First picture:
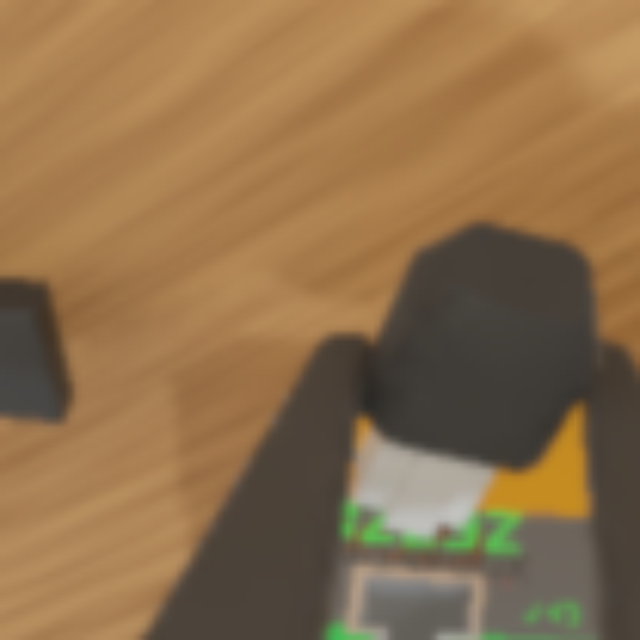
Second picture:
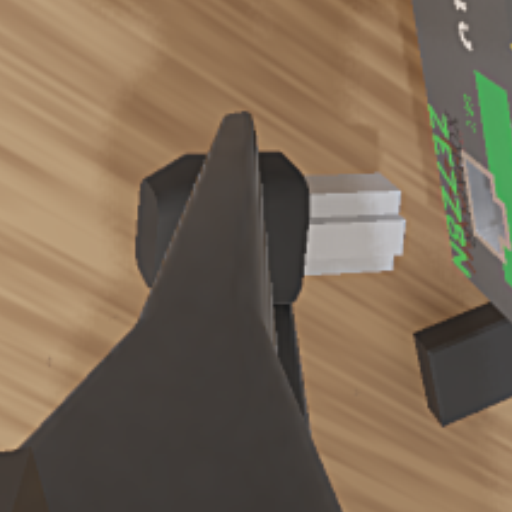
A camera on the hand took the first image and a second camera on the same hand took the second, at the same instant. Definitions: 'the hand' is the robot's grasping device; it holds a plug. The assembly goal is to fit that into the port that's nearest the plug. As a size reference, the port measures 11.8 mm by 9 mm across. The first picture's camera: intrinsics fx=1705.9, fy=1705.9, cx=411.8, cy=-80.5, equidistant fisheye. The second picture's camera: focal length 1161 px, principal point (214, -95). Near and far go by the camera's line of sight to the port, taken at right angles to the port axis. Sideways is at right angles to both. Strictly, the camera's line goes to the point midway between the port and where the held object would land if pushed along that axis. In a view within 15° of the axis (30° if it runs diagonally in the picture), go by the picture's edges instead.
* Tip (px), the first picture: (409, 491)
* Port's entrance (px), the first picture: (415, 604)
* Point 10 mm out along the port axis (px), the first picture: (416, 550)
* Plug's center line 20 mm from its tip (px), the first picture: (472, 374)
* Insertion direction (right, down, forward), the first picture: [0.00, 0.84, 0.55]
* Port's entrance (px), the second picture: (483, 205)
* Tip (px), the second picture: (387, 220)
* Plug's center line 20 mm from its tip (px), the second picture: (254, 227)
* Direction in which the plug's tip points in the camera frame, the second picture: [0.95, 0.04, 0.31]
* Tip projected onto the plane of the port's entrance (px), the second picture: (462, 194)
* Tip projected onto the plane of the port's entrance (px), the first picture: (409, 557)
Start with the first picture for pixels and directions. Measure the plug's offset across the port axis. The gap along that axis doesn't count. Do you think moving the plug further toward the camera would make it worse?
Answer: No
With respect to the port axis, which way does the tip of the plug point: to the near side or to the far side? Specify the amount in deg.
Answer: 2° to the far side
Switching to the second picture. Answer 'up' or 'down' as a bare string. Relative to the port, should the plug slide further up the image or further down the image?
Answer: down
